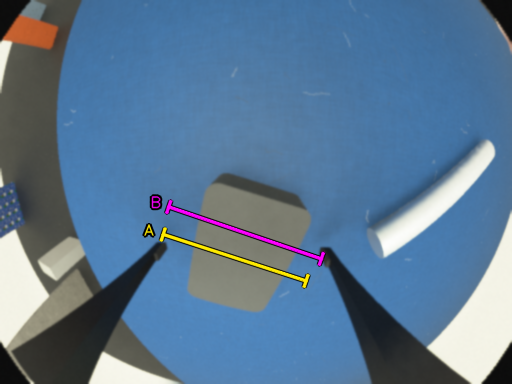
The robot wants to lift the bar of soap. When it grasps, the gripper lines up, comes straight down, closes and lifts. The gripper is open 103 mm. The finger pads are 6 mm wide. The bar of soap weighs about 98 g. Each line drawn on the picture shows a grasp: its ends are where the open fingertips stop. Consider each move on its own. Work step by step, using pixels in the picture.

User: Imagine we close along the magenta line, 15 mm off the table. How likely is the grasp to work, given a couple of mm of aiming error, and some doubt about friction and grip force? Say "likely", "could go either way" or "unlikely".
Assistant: Open fingertips: (168, 206) and (321, 258)
Way in: clear.
The fingers overlap it by 11 mm from their tips.
Width at the pads: 55 mm
Once gripped, the pads press on it head-on.
Weight: about 98 g
Center of mass: (241, 251), 13 mm horizontally from the middle of where it's gripped
The pads can hold that.
Answer: likely

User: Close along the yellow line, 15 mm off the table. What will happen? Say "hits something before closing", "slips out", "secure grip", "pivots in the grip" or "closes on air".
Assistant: Open fingertips: (163, 234) and (306, 280)
Way in: clear.
The fingers overlap it by 10 mm from their tips.
Width at the pads: 55 mm
Once gripped, the pads press on it head-on.
Weight: about 98 g
Center of mass: (241, 251), 8 mm horizontally from the middle of where it's gripped
The pads can hold that.
Answer: secure grip
